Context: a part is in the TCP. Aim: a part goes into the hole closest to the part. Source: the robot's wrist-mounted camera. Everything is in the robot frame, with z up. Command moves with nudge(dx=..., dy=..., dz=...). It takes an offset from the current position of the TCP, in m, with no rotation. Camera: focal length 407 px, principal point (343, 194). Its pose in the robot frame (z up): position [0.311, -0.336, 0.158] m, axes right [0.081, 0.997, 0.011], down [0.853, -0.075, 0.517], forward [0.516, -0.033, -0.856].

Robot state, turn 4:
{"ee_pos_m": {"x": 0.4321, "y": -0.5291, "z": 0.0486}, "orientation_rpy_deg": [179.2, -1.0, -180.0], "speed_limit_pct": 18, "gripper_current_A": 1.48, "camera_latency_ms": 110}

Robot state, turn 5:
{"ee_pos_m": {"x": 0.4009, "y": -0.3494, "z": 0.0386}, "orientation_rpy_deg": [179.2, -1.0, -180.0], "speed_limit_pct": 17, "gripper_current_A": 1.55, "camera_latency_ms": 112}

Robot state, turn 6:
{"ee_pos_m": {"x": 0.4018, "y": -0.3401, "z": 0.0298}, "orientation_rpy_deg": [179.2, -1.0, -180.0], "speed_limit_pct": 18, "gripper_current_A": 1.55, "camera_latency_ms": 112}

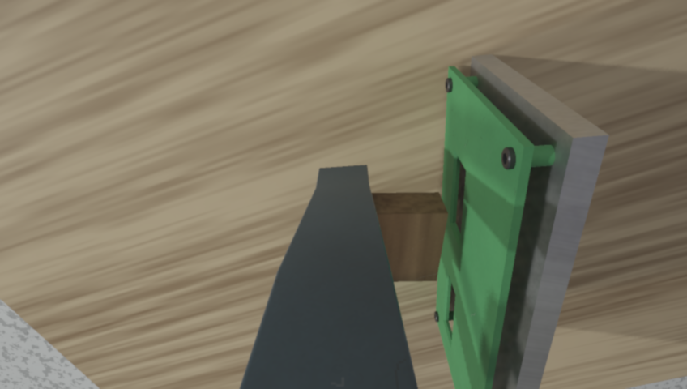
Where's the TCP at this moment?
{"x": 0.4018, "y": -0.3401, "z": 0.0298}

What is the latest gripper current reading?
1.55 A

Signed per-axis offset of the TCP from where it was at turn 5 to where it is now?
{"x": 0.0009, "y": 0.0093, "z": -0.0088}
